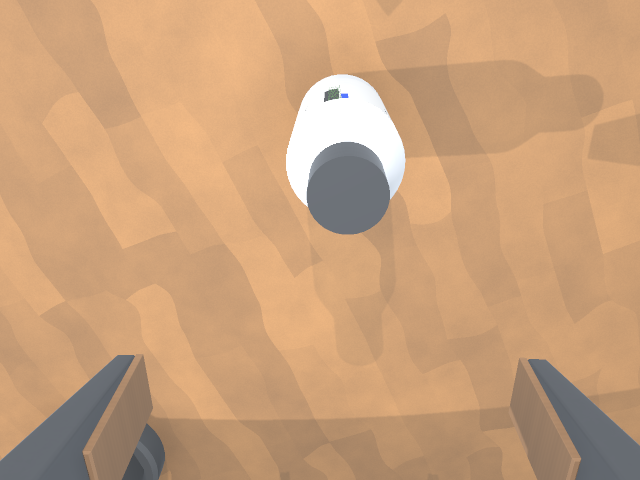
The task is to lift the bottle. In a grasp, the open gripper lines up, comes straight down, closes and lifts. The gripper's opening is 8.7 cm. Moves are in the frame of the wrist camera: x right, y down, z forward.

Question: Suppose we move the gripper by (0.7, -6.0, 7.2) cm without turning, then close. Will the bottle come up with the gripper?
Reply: Yes

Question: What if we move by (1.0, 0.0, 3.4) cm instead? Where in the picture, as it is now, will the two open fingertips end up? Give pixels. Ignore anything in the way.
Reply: (217, 350) and (503, 353)

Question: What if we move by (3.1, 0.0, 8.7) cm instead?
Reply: (294, 323) and (508, 324)

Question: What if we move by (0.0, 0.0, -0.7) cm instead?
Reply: (138, 389) and (525, 394)

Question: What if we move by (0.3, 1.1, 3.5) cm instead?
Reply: (196, 385) and (480, 388)
